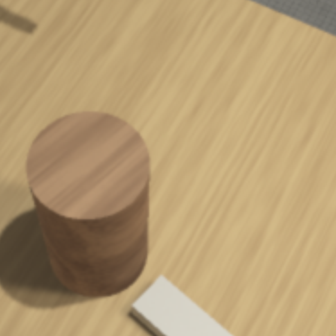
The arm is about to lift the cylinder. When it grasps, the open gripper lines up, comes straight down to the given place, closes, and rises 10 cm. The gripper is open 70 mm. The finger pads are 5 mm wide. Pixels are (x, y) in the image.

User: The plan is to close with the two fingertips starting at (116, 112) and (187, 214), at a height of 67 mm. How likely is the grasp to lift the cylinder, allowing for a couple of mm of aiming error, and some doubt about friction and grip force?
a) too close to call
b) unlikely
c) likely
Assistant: b
